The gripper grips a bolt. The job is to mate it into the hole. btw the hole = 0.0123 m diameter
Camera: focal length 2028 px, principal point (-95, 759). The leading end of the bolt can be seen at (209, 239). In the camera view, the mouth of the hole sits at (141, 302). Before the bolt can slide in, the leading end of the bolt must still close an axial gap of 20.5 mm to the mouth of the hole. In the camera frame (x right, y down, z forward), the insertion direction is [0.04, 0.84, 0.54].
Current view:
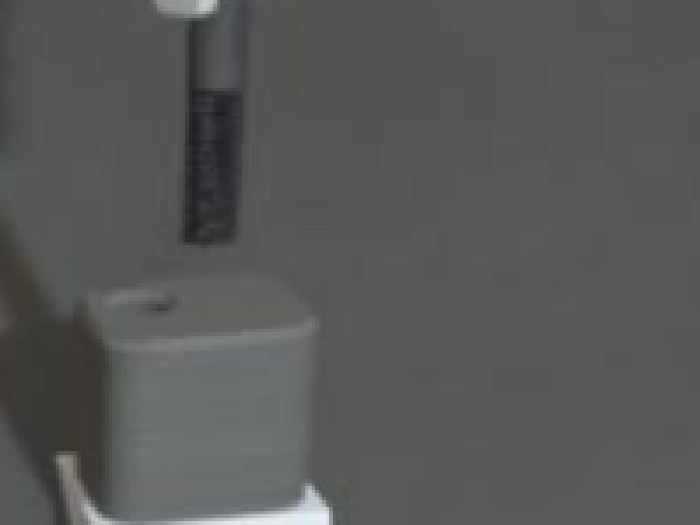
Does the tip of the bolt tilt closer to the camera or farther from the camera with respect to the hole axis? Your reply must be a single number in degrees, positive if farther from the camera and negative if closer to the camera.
0
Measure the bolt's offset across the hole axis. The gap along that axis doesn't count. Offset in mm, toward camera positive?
19.5 mm
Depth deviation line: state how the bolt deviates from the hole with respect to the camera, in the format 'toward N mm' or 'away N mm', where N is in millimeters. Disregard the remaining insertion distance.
toward 19.5 mm
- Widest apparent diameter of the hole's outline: 56 px
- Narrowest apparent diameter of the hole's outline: 20 px
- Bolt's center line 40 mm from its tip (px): (218, 35)
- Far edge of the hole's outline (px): (141, 292)
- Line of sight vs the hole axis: 70°
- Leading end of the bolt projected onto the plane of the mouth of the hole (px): (205, 335)
